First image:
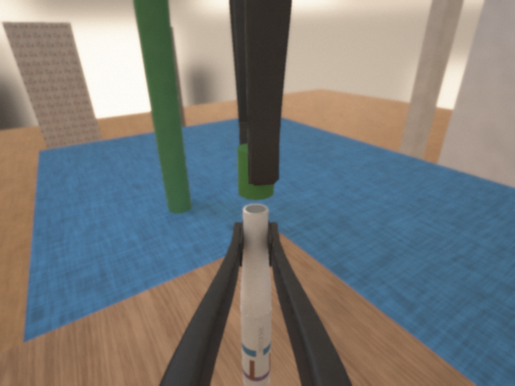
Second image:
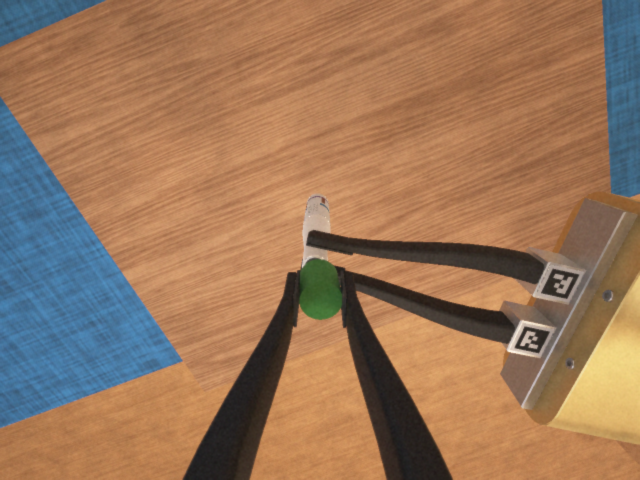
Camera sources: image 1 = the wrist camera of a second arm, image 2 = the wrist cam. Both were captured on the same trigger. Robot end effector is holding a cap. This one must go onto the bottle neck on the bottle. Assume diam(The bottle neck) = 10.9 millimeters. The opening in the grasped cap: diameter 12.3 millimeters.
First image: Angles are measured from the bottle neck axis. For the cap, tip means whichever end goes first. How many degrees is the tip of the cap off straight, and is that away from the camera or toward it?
3.1°, away from the camera

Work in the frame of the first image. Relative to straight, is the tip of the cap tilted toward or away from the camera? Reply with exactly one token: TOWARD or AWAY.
AWAY
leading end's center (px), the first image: [256, 192]
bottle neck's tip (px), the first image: [255, 208]
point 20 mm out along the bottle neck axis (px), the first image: [255, 163]
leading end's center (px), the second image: [318, 276]
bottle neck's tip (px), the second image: [315, 267]
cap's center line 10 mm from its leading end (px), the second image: [319, 288]
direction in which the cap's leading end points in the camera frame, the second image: [-0.04, -0.34, 0.94]
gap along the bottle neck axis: 0.8 cm
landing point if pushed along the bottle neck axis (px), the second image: [318, 267]
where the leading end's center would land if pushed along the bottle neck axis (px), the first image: [256, 210]

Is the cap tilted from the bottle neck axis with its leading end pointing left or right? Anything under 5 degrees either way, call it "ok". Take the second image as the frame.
ok

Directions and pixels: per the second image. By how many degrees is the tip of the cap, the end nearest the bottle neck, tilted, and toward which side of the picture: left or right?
3.1° to the left
